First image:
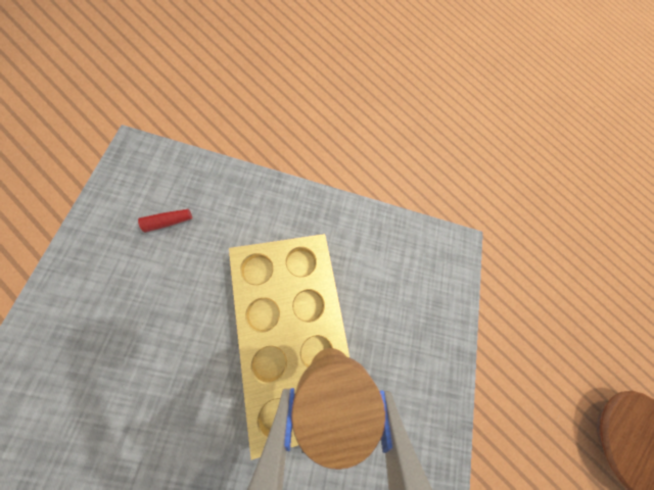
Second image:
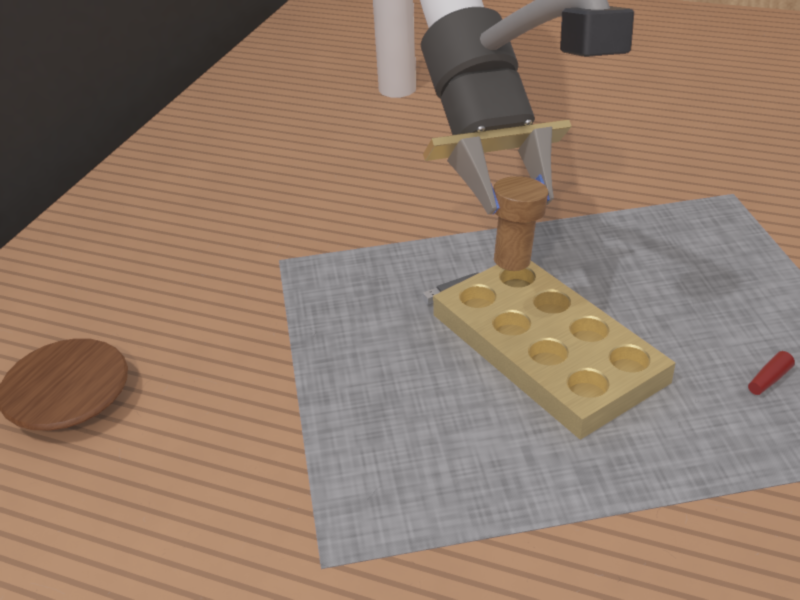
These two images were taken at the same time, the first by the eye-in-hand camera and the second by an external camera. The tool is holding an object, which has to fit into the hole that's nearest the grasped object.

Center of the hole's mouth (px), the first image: [317, 353]
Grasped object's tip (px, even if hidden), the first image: [330, 369]
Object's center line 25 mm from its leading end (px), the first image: [333, 384]
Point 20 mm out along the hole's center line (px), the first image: [320, 358]
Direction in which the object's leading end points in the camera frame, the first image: [-0.04, 0.21, 0.98]
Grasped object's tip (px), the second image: [511, 263]
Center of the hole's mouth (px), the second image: [511, 322]
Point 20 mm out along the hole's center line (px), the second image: [512, 300]
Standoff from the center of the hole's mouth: 0.0534 m
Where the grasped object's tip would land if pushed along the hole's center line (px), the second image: [509, 323]
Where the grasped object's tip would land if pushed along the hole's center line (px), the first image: [319, 352]
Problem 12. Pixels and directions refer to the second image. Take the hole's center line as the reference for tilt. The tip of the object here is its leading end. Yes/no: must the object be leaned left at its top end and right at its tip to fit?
yes
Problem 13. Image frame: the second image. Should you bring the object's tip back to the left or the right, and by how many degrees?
The right, 4.2°
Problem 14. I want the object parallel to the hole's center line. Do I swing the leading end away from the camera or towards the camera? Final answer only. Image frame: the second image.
Away
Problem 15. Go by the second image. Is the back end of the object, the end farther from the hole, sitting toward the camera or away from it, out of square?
Away from it
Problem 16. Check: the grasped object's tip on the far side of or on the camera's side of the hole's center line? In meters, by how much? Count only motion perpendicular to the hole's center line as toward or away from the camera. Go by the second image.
0.0009 m to the camera's side
